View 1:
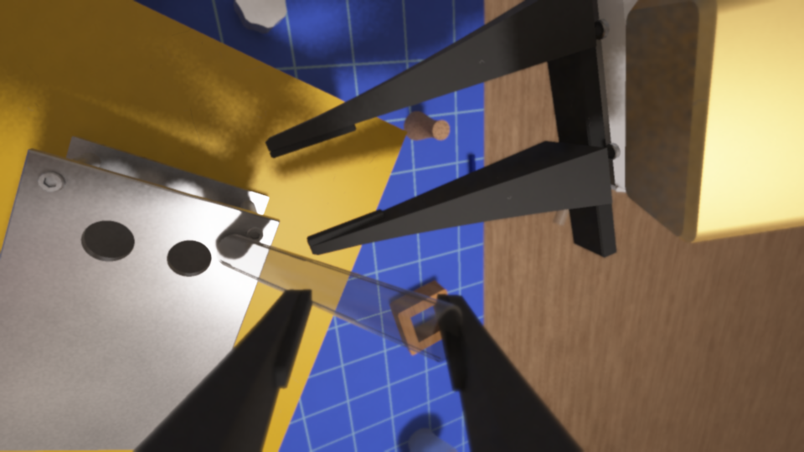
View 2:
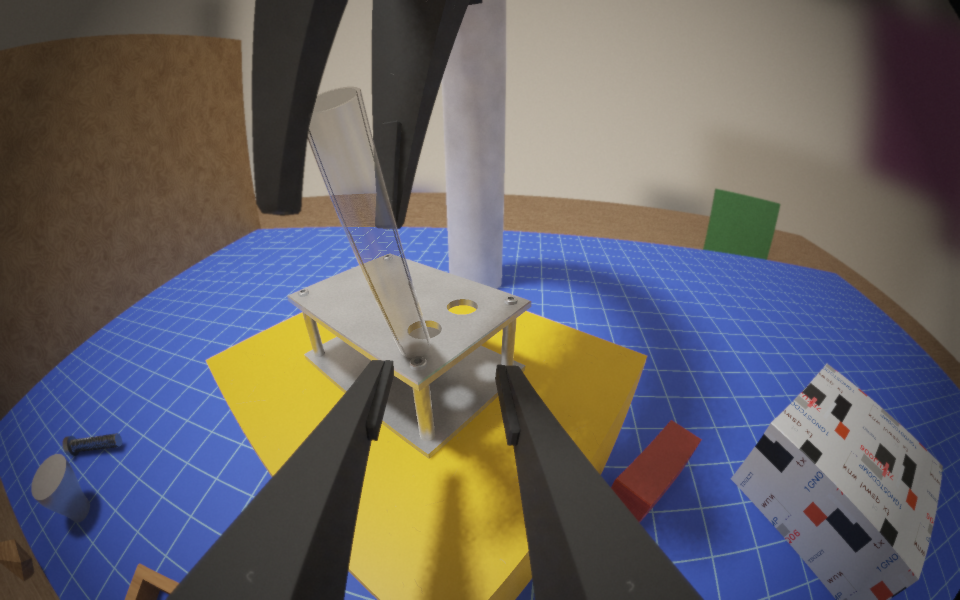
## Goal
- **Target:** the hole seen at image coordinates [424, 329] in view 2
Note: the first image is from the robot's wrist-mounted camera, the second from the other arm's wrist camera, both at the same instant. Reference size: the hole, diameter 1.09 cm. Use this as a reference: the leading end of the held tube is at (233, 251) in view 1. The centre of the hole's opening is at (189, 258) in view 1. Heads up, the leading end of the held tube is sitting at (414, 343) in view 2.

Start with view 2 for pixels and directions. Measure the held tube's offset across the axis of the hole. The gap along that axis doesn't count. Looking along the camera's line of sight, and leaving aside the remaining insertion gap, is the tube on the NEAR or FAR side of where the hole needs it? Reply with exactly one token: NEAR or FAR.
NEAR
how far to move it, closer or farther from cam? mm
farther, 10.5 mm
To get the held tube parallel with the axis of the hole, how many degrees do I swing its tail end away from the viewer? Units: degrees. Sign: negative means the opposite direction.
25.5
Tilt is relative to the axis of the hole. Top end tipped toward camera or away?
toward
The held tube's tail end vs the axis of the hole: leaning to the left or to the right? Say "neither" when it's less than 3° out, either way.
Left
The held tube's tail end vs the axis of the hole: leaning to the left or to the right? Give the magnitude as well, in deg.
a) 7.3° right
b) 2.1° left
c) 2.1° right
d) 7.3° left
d
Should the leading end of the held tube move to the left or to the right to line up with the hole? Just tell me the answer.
Right
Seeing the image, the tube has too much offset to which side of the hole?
The left
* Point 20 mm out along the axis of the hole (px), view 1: (184, 291)
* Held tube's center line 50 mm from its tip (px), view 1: (359, 299)
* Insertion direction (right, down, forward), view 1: [-0.41, -0.30, 0.86]
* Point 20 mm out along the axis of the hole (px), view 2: (419, 270)
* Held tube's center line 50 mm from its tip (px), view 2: (363, 206)
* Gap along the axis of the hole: 2.3 mm
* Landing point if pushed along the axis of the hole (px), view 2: (415, 350)
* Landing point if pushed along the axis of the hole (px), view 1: (232, 248)
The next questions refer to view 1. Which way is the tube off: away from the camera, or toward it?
toward
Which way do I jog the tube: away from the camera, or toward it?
away
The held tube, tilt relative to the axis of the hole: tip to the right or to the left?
Left
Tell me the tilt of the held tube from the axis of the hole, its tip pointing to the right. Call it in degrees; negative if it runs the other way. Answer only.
-25.0
